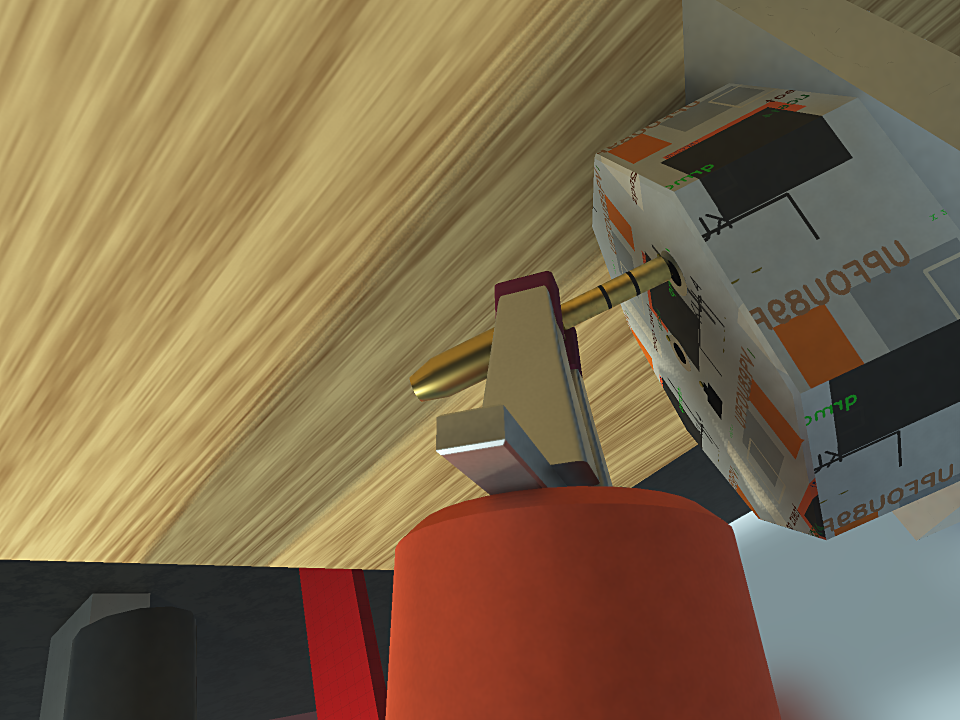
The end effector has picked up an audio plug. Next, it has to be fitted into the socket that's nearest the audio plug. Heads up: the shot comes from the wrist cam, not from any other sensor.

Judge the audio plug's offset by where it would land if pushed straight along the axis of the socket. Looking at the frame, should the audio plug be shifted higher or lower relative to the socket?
Lower
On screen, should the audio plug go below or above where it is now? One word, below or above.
below
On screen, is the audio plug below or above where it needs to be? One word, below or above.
above
